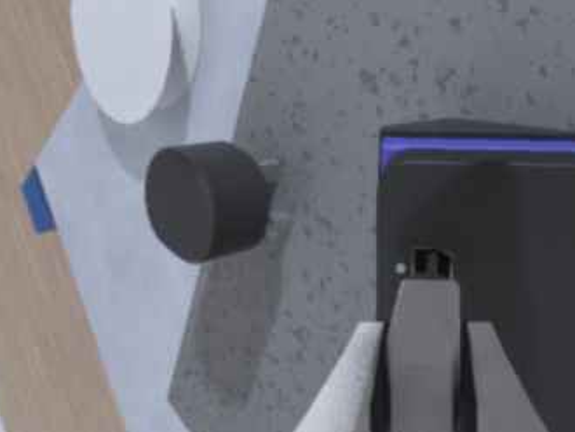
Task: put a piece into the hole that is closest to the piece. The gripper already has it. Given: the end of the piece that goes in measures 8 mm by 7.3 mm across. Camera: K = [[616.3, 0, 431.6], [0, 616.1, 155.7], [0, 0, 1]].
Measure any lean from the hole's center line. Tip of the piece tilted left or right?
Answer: Right
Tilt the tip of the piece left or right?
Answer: Left
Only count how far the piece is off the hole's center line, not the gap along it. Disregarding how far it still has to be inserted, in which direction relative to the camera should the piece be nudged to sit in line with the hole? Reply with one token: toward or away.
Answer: toward
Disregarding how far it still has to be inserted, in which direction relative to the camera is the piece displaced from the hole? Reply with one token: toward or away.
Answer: away
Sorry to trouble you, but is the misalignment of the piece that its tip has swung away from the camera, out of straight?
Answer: Yes
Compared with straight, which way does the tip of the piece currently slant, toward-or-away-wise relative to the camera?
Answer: Away from the camera
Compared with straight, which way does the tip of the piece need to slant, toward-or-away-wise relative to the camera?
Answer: Toward the camera
